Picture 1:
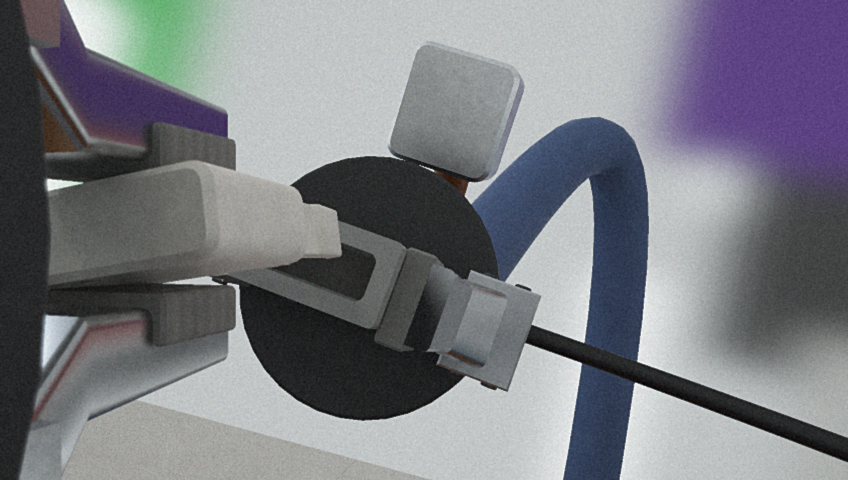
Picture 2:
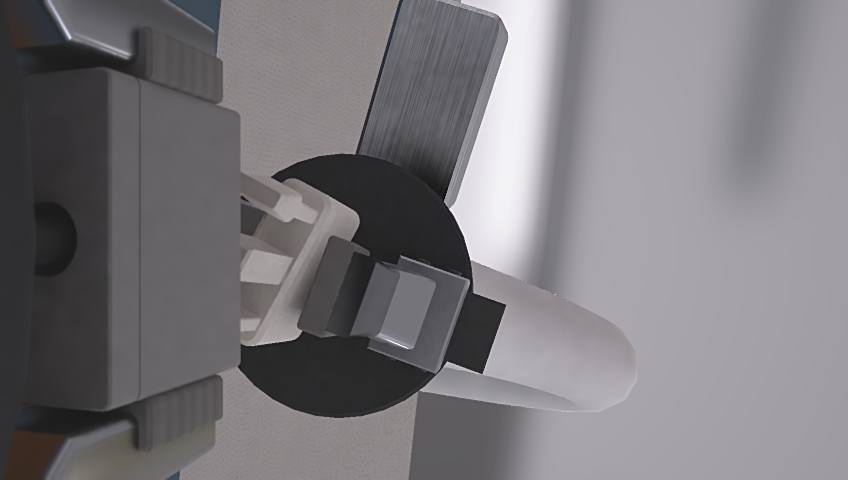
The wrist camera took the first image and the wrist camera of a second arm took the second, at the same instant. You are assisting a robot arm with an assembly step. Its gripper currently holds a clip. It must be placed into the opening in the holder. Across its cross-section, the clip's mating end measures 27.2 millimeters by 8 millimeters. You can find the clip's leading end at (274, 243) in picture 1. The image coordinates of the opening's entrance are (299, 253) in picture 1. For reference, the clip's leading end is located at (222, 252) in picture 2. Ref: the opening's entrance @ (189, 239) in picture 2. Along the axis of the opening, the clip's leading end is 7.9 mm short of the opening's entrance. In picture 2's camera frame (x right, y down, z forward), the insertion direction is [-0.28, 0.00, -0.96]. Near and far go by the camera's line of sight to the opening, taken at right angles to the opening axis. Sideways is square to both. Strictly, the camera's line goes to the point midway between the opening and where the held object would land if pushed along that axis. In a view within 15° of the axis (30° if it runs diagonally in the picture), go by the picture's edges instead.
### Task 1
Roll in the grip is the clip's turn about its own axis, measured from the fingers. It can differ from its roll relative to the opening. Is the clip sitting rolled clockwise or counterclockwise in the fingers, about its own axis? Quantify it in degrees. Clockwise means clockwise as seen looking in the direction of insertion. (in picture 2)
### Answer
9° counterclockwise
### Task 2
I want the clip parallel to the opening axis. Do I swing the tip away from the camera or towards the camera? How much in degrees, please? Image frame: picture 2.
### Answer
8° away
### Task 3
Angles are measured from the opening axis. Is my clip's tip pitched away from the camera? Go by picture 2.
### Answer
No.
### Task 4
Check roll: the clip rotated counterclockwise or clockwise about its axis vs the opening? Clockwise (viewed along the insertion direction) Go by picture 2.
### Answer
Counterclockwise
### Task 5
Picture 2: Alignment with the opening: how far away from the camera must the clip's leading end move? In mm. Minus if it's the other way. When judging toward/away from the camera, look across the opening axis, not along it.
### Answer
0.0
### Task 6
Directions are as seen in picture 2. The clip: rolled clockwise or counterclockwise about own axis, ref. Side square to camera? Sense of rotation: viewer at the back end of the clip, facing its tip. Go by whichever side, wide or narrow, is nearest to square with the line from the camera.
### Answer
Counterclockwise
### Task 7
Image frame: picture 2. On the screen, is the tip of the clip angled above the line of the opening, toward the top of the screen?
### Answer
Yes
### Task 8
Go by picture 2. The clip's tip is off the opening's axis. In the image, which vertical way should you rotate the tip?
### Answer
Down
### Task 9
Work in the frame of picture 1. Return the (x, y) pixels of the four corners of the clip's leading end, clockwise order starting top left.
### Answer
(210, 231), (336, 209), (342, 256), (215, 276)
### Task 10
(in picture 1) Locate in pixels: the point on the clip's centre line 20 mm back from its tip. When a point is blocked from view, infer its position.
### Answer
(205, 237)
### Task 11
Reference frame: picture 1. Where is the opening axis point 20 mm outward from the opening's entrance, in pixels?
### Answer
(258, 237)
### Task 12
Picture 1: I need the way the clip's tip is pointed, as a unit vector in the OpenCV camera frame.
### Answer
[0.27, 0.05, 0.96]
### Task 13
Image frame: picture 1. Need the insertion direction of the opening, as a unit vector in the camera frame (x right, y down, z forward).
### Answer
[0.13, 0.15, 0.98]
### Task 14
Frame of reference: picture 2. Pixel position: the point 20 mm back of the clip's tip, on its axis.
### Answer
(271, 261)
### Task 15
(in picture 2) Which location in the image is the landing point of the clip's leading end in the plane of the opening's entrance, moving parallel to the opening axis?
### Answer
(189, 253)
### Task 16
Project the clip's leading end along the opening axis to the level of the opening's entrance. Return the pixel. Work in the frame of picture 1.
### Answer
(289, 249)
